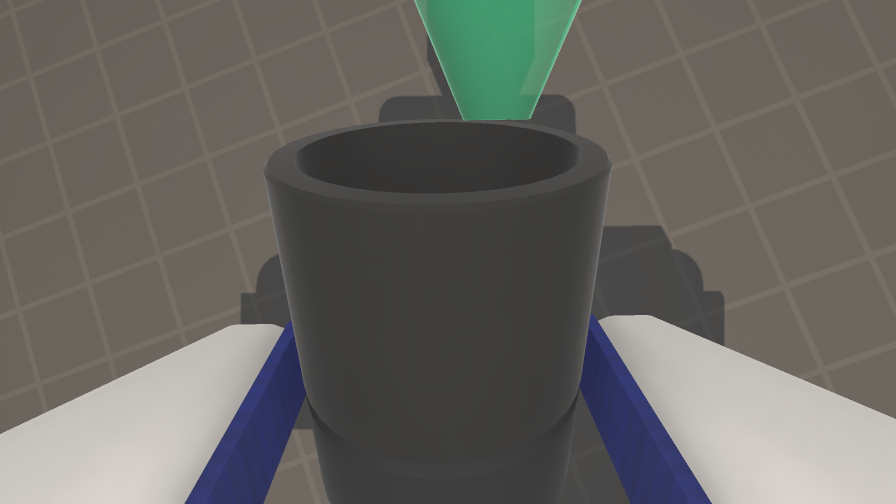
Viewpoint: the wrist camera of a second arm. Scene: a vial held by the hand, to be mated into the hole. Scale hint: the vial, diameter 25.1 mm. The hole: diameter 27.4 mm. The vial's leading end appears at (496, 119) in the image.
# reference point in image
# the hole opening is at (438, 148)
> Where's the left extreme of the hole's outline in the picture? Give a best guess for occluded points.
(301, 148)

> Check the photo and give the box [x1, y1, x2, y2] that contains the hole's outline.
[295, 122, 580, 193]

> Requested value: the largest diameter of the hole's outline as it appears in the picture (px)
285 px

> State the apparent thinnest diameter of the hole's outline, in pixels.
70 px

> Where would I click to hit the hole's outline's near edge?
(427, 193)

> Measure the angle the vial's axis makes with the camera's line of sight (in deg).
90°

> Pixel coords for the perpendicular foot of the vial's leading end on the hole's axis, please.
(437, 119)

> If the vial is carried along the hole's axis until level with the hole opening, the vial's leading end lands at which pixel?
(495, 149)

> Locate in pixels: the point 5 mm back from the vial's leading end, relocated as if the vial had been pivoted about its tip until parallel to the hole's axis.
(498, 62)

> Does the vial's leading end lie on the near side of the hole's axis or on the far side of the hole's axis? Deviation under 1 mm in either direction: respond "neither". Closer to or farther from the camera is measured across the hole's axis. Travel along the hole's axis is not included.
neither

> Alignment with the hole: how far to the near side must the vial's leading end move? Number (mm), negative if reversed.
-0.5

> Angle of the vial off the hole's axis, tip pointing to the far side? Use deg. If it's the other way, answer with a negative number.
-10

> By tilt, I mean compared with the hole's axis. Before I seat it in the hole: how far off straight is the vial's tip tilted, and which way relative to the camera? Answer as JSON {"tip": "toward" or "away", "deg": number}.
{"tip": "toward", "deg": 10}
